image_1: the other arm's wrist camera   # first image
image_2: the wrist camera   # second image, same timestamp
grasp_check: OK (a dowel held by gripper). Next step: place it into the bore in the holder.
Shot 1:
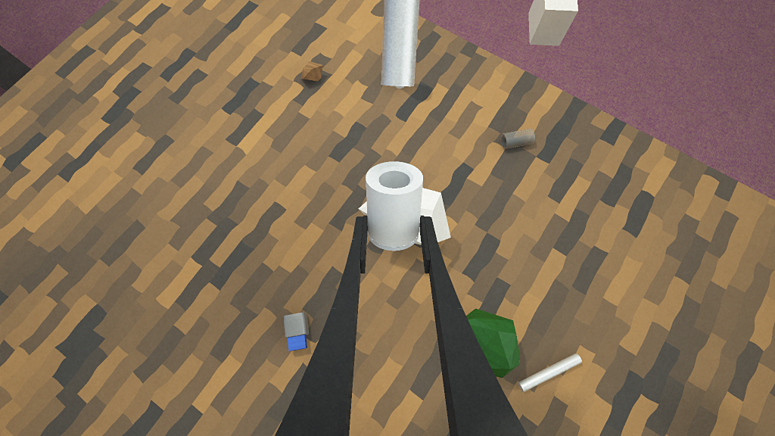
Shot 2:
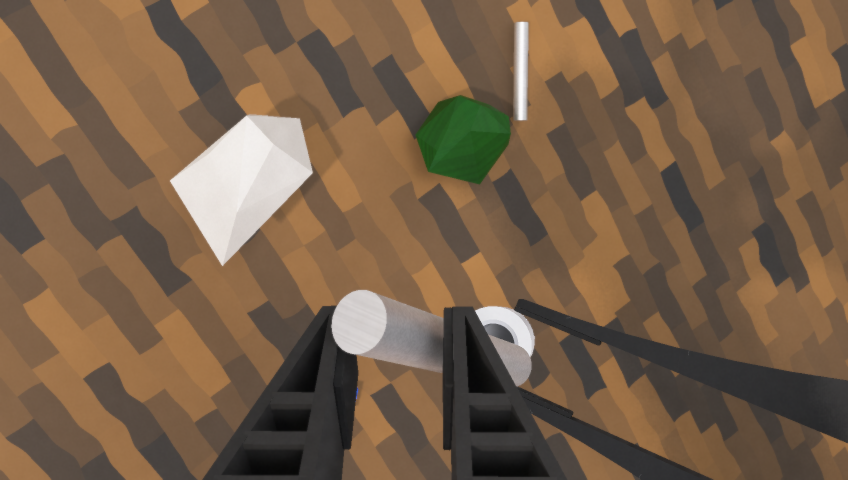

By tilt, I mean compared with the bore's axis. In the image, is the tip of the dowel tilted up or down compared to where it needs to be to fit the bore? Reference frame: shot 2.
down

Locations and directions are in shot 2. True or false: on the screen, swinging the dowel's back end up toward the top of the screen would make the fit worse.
True

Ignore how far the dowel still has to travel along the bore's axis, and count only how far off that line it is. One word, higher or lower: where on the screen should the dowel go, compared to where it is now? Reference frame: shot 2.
higher

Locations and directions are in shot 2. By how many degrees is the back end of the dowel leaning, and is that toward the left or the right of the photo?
17°, toward the left.

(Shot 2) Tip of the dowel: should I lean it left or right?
Left.
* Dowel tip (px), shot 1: [397, 85]
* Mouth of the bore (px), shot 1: [394, 177]
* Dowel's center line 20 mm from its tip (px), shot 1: [401, 6]
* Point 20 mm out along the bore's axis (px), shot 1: [395, 126]
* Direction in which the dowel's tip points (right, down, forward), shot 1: [-0.04, 0.93, 0.36]
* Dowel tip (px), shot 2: [511, 365]
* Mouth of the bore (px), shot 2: [493, 344]
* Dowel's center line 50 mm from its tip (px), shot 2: [400, 333]
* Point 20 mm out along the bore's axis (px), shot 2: [485, 348]
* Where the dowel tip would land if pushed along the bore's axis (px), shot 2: [519, 355]
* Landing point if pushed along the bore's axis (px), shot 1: [395, 189]
